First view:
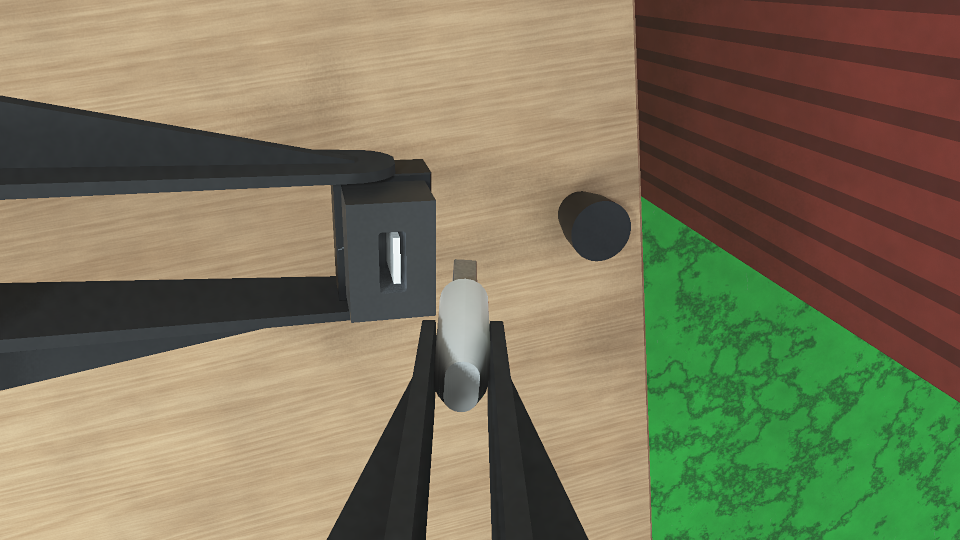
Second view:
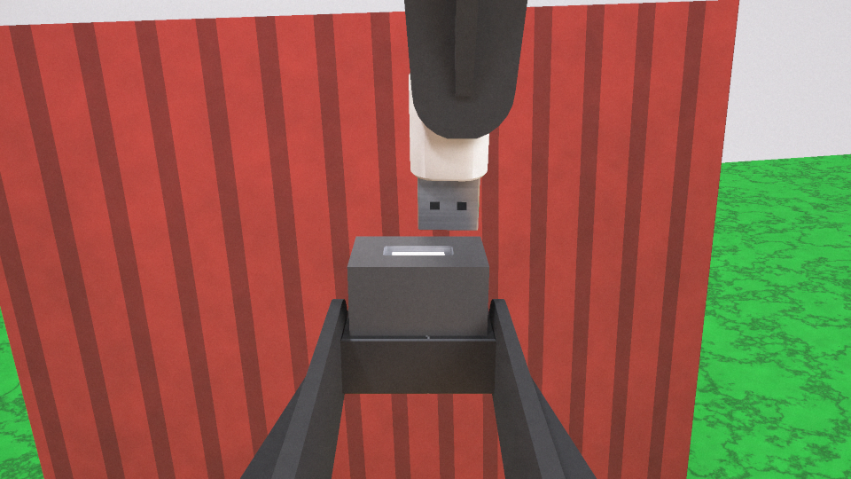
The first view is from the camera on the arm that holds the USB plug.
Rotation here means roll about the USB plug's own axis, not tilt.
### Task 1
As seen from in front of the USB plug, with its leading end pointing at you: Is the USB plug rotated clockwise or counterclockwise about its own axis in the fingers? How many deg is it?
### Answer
counterclockwise, 3°
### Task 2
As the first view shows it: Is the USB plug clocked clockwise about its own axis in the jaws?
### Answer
yes
